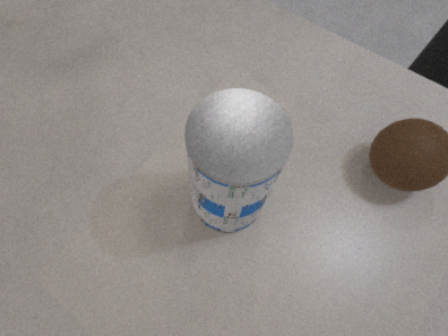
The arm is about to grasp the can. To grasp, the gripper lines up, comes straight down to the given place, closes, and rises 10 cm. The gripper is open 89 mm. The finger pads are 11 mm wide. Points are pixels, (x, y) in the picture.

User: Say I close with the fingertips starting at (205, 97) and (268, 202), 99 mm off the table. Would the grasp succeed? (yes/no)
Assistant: yes
